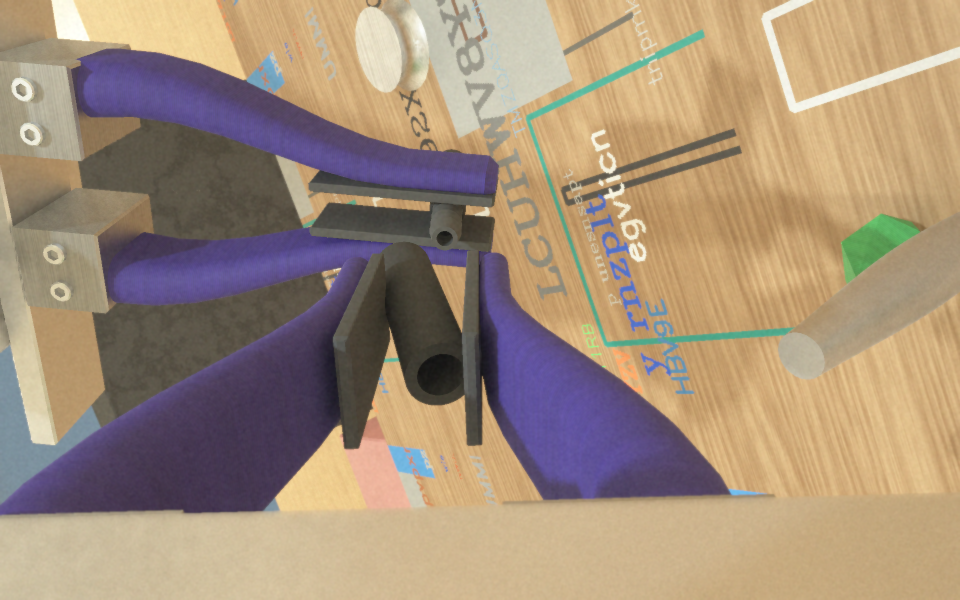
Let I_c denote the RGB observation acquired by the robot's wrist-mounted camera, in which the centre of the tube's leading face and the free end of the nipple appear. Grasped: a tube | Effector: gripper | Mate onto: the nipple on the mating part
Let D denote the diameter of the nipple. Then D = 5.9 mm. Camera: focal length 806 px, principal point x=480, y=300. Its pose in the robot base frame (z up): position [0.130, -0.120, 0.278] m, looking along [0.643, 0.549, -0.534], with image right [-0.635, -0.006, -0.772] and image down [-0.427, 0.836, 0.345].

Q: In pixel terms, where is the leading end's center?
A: x=402, y=267
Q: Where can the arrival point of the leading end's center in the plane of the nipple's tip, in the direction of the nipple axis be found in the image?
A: x=406, y=246
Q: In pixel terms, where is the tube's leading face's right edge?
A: x=429, y=269
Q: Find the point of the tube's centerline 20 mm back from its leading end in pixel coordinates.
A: x=421, y=320
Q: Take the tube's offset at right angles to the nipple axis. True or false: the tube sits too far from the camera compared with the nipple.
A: True
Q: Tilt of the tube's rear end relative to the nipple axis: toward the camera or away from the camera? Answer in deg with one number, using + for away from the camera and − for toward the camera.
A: -2
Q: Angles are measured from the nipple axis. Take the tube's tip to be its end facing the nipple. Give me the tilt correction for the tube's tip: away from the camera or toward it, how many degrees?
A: Toward the camera, 2°
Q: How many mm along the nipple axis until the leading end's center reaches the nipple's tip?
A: 9.2 mm
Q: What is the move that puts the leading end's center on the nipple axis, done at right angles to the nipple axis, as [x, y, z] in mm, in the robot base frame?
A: [-4.3, -1.5, -5.5]
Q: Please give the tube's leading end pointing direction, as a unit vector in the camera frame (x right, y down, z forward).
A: [-0.22, -0.43, 0.87]
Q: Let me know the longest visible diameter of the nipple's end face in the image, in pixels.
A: 26 px
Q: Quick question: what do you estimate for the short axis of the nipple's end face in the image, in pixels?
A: 24 px
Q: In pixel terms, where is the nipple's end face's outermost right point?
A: x=457, y=240
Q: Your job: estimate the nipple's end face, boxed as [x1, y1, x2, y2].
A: [432, 226, 457, 250]
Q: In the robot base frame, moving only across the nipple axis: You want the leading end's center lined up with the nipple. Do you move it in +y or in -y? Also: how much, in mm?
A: -y, 1.5 mm
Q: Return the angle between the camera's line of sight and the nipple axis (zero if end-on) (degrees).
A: 22°
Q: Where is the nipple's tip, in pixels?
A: x=444, y=238
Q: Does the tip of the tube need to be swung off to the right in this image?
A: Yes.
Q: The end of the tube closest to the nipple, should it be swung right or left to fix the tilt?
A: It should be swung right.
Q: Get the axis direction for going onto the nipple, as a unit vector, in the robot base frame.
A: [0.77, 0.12, -0.63]
